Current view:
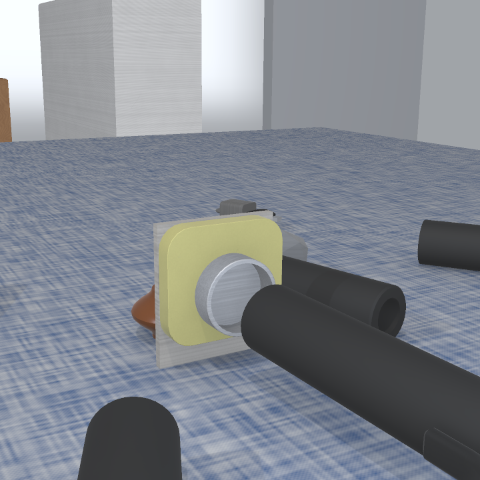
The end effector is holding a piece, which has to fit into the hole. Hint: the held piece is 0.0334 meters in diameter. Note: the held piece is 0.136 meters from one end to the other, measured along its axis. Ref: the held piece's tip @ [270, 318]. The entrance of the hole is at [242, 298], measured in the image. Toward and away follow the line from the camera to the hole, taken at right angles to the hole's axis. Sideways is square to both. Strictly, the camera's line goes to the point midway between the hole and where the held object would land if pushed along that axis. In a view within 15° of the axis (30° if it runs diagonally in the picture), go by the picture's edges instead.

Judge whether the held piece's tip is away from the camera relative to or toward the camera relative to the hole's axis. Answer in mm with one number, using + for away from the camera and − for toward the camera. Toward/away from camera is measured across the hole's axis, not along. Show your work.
Tip at [270, 318], hole at [242, 298]
Gap along the axis ≈ 14.4 mm
Pushed straight in, it lands at [254, 309]
Its miss has a component of 15.4 px away from the camera
Scale that way ≈ 1.68 px/mm
Offset = 15.4 / 1.68 = 9.2 mm
So: 9.2
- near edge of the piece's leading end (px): [246, 305]
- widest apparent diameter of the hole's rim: 72 px
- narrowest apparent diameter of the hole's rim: 58 px
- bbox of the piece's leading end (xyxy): [240, 284, 298, 352]
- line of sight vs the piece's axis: 41°
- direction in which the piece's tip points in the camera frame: [-0.54, -0.23, 0.81]
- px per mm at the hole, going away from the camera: 1.7
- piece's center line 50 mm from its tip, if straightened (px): [336, 355]
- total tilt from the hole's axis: 3°
